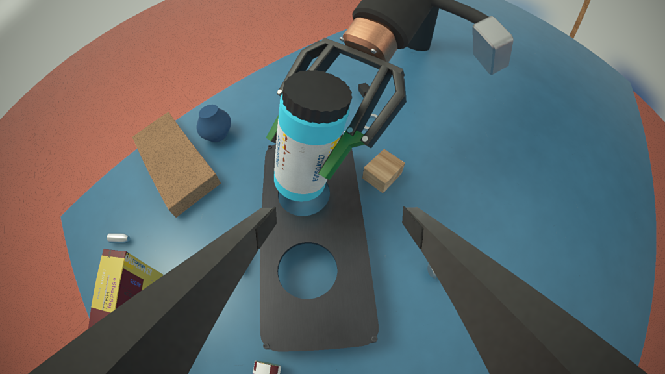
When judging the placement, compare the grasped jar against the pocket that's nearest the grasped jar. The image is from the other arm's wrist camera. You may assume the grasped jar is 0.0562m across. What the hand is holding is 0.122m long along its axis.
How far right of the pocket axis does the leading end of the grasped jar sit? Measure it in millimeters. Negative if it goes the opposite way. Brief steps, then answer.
Lower end at (299, 180), pocket at (303, 192)
Gap along the axis ≈ 18.4 mm
Pushed straight in, it lands at (301, 189)
Its miss has a component of 2.0 px left
Scale that way ≈ 0.88 px/mm
Offset = 2.0 / 0.88 = 2.3 mm
Final answer: -2.3
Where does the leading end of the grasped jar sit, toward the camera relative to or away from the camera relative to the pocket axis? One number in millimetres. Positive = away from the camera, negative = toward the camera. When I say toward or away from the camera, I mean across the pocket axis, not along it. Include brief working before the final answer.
Lower end at (299, 180), pocket at (303, 192)
Gap along the axis ≈ 18.4 mm
Pushed straight in, it lands at (301, 189)
Its miss has a component of 3.6 px away from the camera
Scale that way ≈ 0.74 px/mm
Offset = 3.6 / 0.74 = 4.9 mm
Final answer: 4.9
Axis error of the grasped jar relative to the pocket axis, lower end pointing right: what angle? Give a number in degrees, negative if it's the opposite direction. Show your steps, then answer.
Lower end at (299, 180)
50 mm back along its center line: (305, 150)
If it were straight, that would be at (294, 150)
The difference has a component of 10.6 px right
At about 1.06 px/mm, that's 10.6 / 1.06 = 10.0 mm
Its top leans asin(10.0 / 50) = 12° that way, so its lower end points left
Final answer: -12
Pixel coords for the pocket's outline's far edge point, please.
(300, 171)
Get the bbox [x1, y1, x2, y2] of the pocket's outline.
[278, 171, 329, 215]
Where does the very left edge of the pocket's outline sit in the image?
(278, 196)
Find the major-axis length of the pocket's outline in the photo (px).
52 px
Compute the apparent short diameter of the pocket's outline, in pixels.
44 px
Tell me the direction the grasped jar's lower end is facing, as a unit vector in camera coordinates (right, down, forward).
[-0.20, 0.55, 0.81]
